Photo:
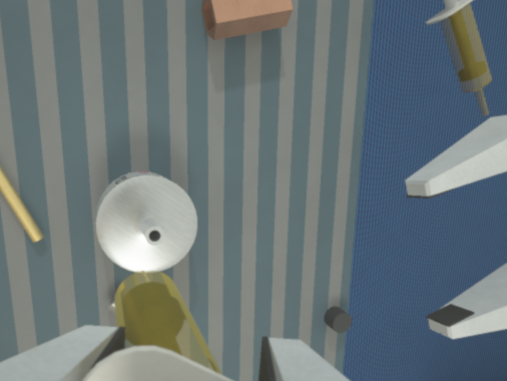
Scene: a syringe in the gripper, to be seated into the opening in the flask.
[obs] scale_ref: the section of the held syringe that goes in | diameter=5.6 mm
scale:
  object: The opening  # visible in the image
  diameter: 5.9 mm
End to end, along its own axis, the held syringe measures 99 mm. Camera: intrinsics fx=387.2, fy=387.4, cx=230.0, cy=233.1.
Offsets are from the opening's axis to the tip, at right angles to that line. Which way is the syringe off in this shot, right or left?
It's off to the left.
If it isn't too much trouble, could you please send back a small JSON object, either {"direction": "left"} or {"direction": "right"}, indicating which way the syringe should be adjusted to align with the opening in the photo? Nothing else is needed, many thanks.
{"direction": "right"}
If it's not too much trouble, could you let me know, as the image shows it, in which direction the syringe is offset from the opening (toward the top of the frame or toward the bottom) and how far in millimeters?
Toward the bottom of the frame, 2.5 mm
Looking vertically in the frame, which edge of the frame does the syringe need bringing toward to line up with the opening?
The top edge
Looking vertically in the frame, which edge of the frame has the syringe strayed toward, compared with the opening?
The bottom edge
